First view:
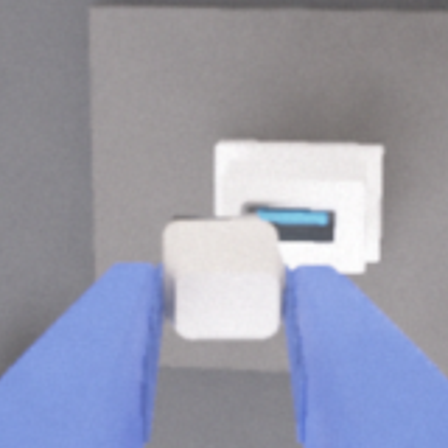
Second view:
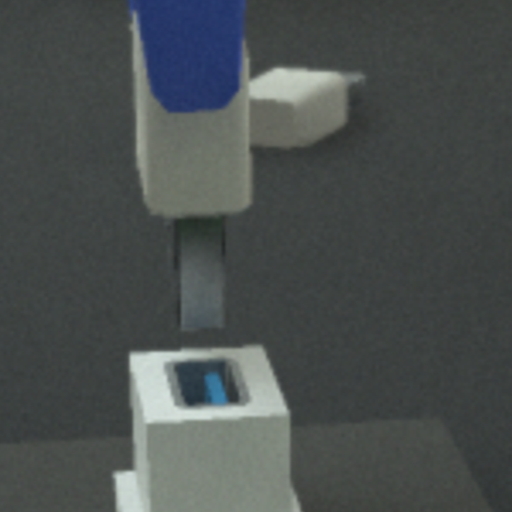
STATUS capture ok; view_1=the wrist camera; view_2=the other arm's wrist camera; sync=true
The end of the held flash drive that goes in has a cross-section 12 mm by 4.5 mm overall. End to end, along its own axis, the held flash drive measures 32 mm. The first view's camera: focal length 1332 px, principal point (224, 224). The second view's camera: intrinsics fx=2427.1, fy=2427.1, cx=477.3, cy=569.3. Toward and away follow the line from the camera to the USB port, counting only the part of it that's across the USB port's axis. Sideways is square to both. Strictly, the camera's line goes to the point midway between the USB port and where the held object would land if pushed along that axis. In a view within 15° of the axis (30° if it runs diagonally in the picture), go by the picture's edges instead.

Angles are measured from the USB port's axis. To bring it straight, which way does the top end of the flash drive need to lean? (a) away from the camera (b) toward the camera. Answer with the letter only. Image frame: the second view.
a
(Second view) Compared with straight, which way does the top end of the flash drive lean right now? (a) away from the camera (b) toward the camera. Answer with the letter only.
b
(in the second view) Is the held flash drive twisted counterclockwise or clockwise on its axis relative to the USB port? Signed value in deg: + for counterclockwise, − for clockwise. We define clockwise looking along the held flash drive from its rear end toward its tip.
0.0
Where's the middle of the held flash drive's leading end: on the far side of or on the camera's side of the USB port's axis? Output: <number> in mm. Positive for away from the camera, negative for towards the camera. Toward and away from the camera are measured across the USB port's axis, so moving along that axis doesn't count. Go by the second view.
10
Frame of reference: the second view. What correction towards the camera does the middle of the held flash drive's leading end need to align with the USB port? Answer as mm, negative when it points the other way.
10
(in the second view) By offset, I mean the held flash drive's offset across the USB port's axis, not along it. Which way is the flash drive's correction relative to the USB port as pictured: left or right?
Right
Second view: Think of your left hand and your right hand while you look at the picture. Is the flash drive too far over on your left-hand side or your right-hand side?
It's too far over on the left-hand side.
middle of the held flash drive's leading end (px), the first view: (215, 230)
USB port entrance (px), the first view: (291, 225)
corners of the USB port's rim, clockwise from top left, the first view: (246, 205), (337, 208), (336, 245), (246, 241)
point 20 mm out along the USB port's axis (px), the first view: (279, 265)
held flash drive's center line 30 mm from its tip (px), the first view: (226, 299)
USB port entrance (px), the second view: (206, 382)
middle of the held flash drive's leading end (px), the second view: (196, 301)
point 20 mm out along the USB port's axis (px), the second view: (199, 173)
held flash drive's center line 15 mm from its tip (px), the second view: (192, 157)
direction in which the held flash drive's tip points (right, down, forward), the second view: [-0.04, 0.84, 0.54]
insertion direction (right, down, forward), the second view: [-0.01, 0.92, 0.39]
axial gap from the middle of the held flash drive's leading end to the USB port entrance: 5 mm
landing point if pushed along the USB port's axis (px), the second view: (198, 350)
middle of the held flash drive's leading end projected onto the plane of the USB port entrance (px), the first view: (220, 221)
